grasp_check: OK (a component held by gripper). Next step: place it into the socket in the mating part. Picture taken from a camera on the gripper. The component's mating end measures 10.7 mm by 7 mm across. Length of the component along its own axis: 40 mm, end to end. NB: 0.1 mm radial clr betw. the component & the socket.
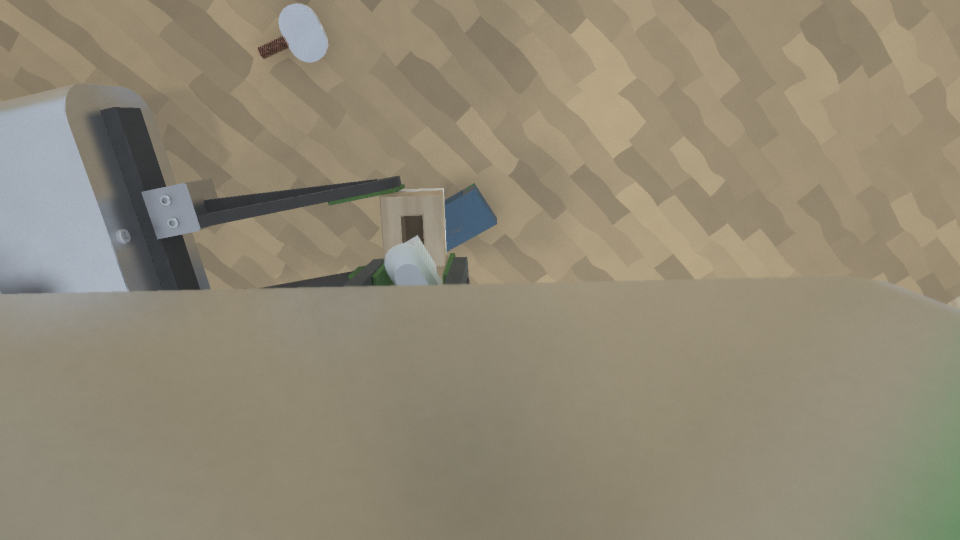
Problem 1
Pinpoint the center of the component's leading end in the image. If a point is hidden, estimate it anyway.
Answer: [416, 255]
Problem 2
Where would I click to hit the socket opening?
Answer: [412, 232]
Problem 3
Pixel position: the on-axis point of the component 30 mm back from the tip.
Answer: [419, 283]
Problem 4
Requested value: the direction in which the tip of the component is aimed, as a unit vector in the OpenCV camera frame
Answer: [-0.13, -0.27, 0.95]
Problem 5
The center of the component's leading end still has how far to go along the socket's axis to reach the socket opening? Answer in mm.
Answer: Unclear when looking along the axis: probably 4 to 24 mm. A side view would help.
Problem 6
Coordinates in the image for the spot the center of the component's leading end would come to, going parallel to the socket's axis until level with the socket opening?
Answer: [420, 245]
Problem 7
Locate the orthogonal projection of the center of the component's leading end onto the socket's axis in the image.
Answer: [408, 241]
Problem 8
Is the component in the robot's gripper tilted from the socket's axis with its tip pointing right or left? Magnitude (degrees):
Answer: left, 6 degrees
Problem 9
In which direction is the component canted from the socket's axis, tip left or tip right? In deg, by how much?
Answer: left, 6 degrees
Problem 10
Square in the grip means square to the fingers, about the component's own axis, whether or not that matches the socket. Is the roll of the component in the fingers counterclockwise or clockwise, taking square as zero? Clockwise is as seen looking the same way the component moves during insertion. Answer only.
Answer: counterclockwise
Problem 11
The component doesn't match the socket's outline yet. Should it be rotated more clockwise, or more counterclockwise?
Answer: It should be rotated more clockwise.
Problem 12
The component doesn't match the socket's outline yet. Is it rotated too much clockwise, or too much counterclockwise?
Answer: It's rotated too much counterclockwise.
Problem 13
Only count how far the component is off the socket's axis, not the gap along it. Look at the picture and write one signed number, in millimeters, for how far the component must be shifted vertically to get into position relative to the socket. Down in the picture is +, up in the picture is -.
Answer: -4.3 mm
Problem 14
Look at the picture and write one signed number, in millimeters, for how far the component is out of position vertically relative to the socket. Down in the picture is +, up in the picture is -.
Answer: +4.3 mm
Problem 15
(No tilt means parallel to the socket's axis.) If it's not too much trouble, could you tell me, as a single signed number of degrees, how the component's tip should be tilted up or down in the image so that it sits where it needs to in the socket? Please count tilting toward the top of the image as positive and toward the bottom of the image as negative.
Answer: -2°
